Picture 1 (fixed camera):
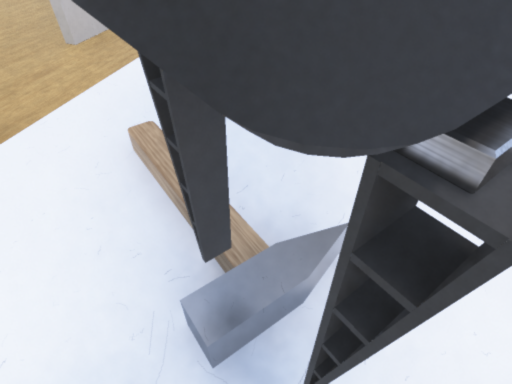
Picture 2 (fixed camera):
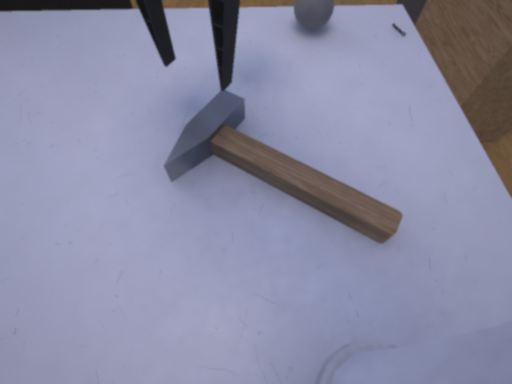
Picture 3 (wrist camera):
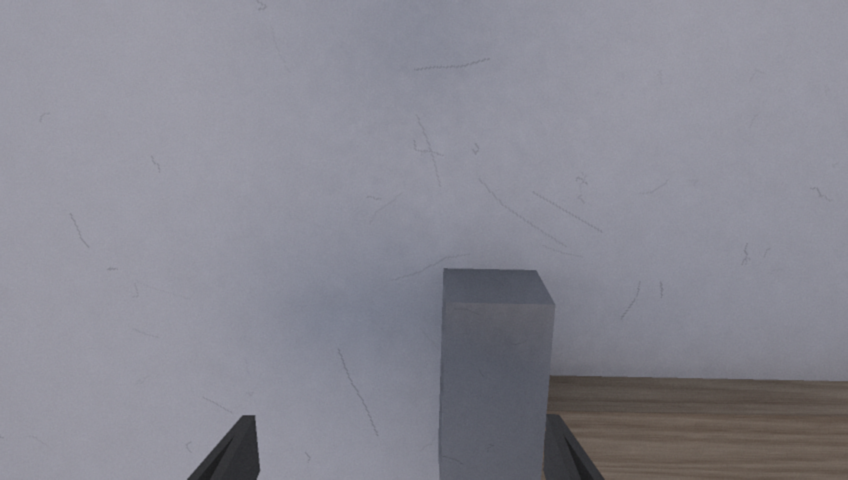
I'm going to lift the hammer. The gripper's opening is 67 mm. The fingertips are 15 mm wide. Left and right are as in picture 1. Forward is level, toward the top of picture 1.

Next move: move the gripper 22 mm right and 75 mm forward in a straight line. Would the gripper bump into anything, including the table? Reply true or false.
false
